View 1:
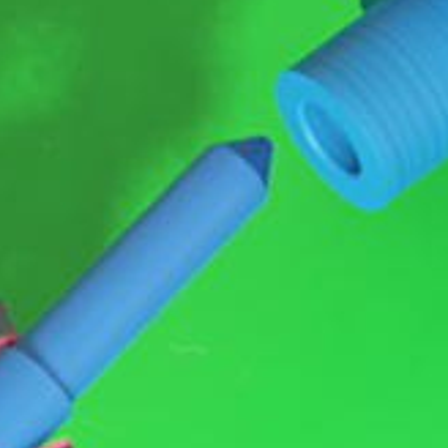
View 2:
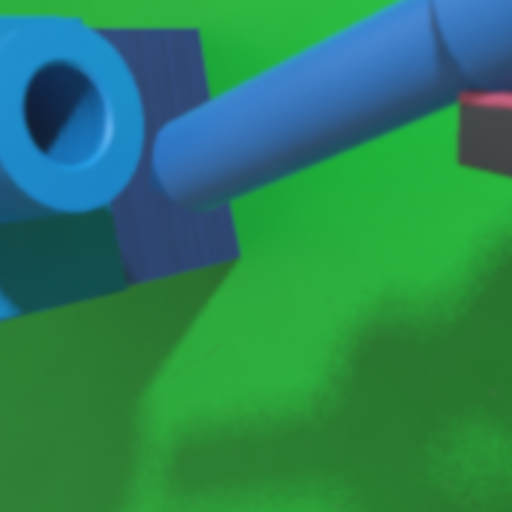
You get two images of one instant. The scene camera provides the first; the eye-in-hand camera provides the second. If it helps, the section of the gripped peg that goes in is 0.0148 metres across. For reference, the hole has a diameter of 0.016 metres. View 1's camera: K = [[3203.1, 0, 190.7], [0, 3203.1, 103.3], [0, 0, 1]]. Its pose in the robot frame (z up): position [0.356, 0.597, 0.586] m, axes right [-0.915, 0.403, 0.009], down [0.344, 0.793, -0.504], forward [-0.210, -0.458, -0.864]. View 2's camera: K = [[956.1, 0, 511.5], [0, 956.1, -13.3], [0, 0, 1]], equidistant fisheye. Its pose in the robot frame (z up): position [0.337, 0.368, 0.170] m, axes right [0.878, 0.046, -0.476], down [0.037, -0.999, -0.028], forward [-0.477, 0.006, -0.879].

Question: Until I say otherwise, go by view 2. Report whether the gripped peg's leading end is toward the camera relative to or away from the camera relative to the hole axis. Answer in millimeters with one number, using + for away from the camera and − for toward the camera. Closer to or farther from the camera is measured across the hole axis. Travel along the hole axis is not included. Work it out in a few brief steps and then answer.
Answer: View 2: tip at [158, 181], hole at [68, 114]
View 1: tip at [266, 141], hole at [329, 140]
Let g be the gap along the axis, d the offset away from view 2's camera, and s the offset downward in view 2
s ≈ 13.4 mm
In view 2 it looks 10.8 mm out along the axis: 0.58 g + 0.81 d - 0.06 s = 10.8
In view 1 it looks 9.5 mm out along the axis: 0.93 g + 0.32 d + 0.16 s = 9.5
Solving: g = 4.0 mm, d = 11.5 mm
Answer: 11.5
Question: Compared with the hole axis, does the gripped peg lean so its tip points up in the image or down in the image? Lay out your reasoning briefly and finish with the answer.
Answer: Tip at [158, 181]
50 mm back along its center line: [389, 70]
If it were straight, that would be at [405, 133]
The difference has a component of 64.4 px up in the image
At about 7.8 px/mm, that's 64.4 / 7.8 = 8.3 mm
Its rear end leans asin(8.3 / 50) = 10° that way, so its tip points down in the image
Answer: Down
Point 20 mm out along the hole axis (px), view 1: [245, 203]
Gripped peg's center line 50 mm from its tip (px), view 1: [88, 326]
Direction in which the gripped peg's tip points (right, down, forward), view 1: [0.65, -0.66, 0.38]
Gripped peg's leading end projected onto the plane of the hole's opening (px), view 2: [143, 183]
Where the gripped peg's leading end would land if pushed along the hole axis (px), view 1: [282, 129]
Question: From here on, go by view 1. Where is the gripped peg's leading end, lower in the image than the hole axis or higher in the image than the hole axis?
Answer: Higher
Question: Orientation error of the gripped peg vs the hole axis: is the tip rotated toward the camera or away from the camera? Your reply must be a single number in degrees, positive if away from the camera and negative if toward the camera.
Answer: 3
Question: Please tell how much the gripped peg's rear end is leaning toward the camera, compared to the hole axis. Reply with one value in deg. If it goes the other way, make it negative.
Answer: 3
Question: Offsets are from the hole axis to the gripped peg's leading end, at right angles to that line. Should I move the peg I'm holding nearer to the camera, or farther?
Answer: I should move it nearer.
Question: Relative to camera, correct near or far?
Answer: Near
